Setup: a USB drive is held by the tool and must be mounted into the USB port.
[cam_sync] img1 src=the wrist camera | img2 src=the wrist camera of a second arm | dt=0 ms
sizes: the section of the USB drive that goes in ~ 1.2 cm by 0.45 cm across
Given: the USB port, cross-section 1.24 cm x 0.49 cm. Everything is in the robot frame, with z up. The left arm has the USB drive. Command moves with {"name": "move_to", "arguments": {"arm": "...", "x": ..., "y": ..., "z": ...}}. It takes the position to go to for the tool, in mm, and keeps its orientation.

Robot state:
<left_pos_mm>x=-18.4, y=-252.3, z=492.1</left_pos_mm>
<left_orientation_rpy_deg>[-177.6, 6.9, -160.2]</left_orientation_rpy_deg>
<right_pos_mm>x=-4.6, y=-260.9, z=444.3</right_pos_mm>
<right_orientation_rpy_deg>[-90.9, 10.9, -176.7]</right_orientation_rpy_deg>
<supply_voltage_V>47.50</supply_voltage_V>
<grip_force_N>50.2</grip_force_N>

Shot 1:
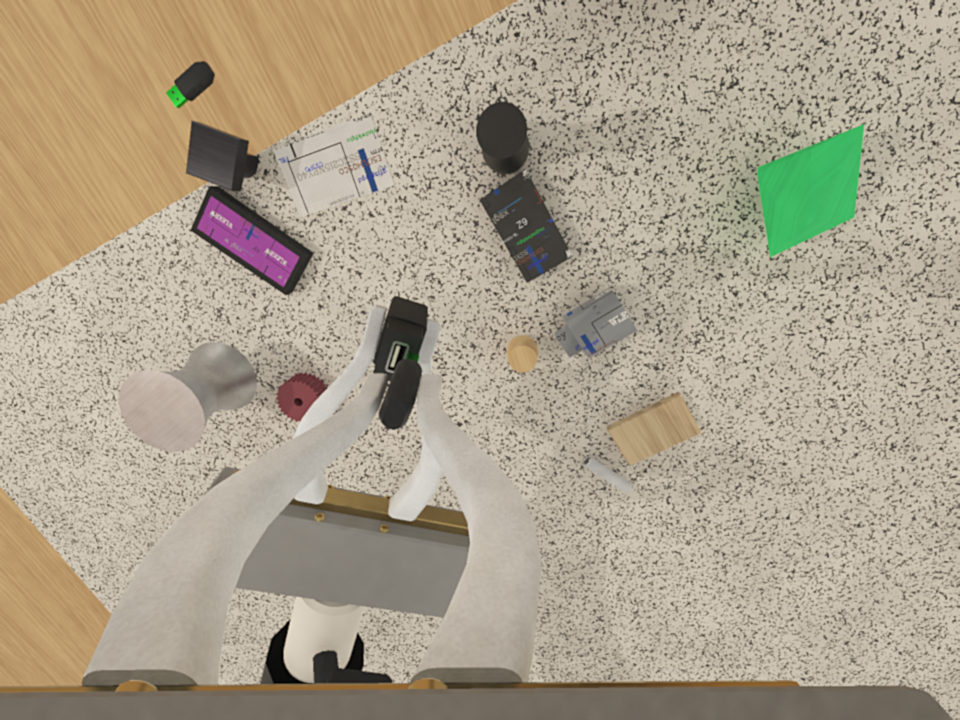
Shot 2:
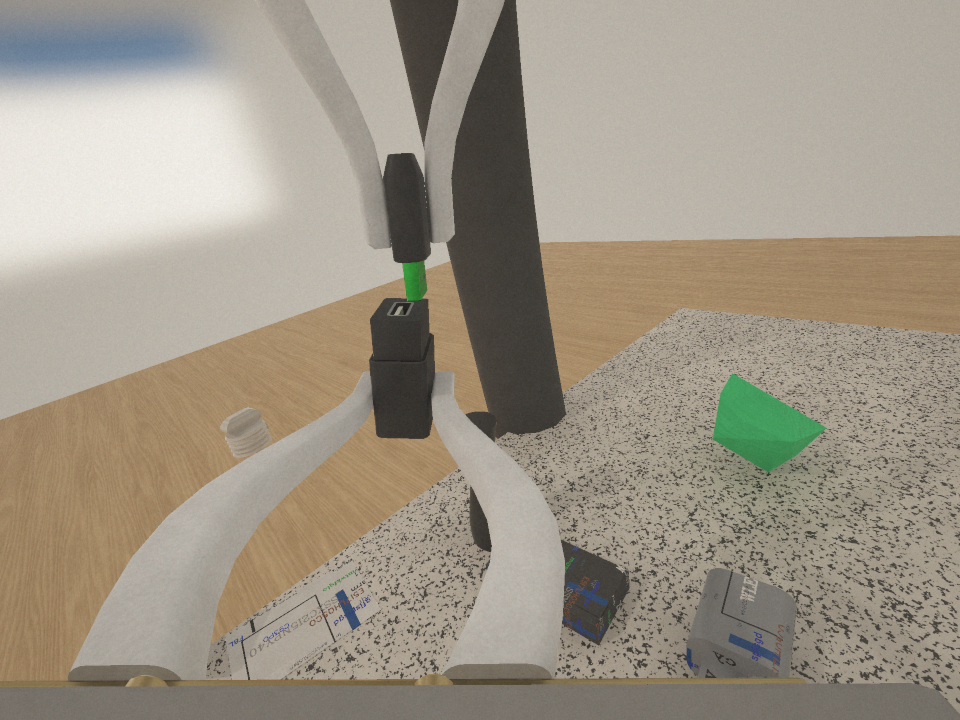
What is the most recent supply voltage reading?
47.50 V
